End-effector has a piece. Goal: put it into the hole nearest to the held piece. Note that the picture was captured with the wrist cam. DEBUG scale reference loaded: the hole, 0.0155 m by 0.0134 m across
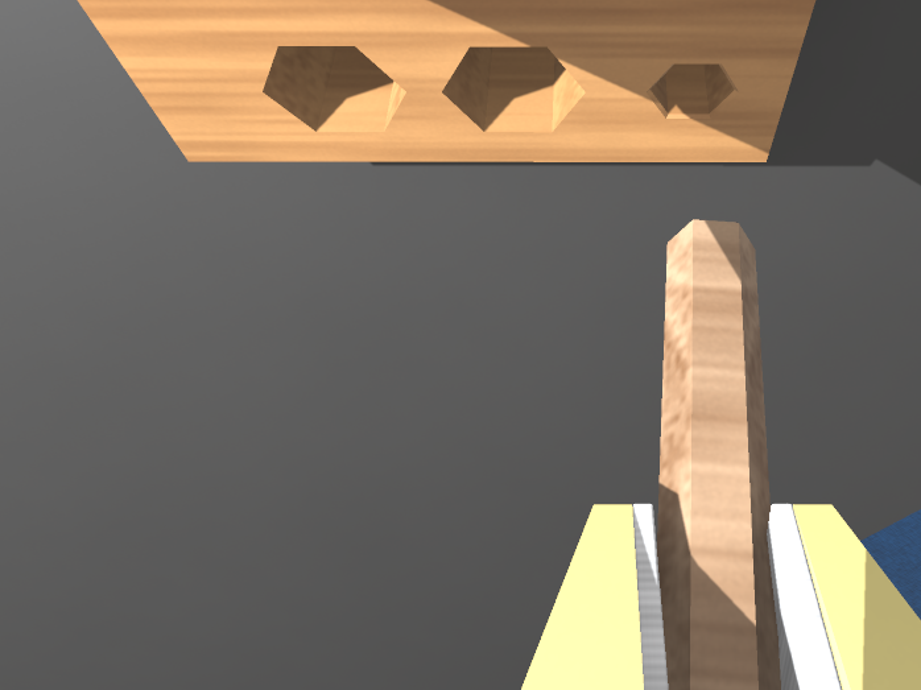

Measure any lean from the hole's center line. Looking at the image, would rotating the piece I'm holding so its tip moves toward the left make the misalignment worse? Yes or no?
No
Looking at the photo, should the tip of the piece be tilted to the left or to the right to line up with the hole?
To the left.
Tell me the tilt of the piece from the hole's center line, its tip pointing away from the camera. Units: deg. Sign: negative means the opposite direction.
8.7
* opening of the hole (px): (692,92)
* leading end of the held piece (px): (711,241)
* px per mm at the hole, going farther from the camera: 3.7
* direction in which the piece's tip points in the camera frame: [0.09, -0.75, 0.66]
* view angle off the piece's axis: 50.0°
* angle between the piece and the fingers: 19.6°
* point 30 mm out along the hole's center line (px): (705,230)
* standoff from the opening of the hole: 31.6 mm
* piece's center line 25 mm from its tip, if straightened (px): (725,388)
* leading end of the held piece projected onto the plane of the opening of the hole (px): (696,95)
